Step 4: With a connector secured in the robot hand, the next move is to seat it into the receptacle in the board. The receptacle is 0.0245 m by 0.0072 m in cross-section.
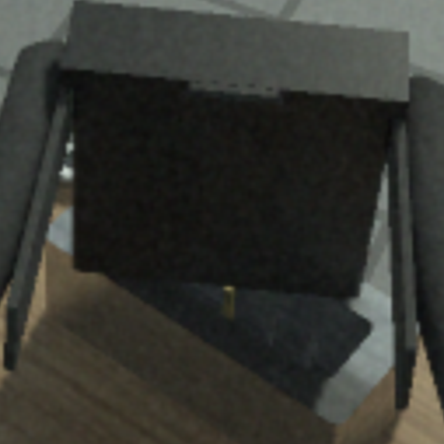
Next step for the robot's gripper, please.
Twist the connector 32° clockwise, as seen from its rear end. Move the connector 1.3 mm to the right and 1.3 mm toward the viewer. Then slide it straight in.
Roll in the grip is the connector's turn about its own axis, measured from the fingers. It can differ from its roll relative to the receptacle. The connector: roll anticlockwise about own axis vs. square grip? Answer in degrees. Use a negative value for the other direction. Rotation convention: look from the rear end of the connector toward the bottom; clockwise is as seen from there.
0
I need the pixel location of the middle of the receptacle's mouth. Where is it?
(231, 277)
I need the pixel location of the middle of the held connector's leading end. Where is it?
(218, 256)
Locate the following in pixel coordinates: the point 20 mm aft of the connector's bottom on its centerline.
(233, 92)
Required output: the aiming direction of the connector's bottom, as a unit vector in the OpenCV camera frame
[-0.05, 0.70, 0.71]
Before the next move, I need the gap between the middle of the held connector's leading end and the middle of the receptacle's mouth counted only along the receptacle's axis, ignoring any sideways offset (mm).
1.0 mm
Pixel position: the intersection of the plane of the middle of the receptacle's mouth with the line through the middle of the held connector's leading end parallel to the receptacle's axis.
(217, 263)
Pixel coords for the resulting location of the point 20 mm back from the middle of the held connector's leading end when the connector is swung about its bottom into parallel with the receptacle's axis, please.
(233, 92)
